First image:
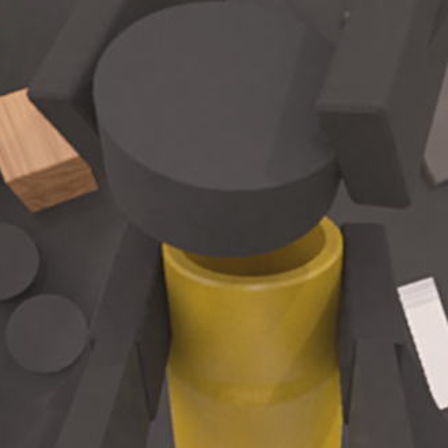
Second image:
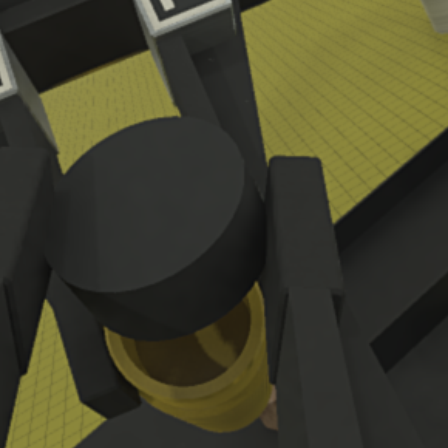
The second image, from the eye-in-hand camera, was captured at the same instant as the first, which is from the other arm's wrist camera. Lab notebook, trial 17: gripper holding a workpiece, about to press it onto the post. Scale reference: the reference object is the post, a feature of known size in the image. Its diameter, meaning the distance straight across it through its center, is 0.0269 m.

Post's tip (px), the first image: (253, 236)
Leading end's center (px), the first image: (225, 161)
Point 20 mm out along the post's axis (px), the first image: (249, 108)
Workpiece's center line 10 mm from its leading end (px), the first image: (228, 105)
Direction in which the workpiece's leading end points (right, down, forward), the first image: [-0.12, 0.55, 0.83]
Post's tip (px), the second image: (183, 317)
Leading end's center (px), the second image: (174, 250)
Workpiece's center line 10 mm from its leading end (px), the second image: (147, 210)
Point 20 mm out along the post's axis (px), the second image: (168, 293)
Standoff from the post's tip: 0.0153 m
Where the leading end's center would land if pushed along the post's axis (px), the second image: (185, 273)
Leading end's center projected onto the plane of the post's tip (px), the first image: (230, 260)
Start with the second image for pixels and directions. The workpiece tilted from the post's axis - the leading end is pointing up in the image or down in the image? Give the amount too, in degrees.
20.6 degrees down
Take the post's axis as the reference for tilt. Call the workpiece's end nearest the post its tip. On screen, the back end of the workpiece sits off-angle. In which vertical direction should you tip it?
Down
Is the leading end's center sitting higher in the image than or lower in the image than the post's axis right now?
Higher
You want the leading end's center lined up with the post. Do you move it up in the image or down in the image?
Down
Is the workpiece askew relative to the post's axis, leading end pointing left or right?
Right
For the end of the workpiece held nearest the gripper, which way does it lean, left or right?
left
